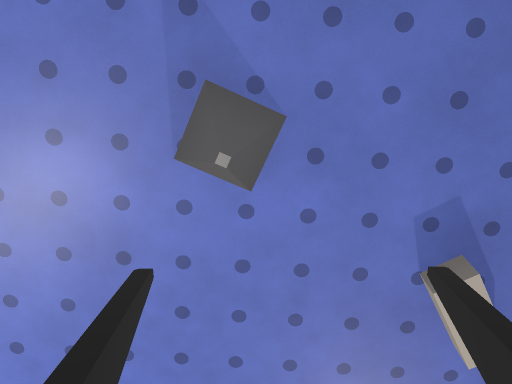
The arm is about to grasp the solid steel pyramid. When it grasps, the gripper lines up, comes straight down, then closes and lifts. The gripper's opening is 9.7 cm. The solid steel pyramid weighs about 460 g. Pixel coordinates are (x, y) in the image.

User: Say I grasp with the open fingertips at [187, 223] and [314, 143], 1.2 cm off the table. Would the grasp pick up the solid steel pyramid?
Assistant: No
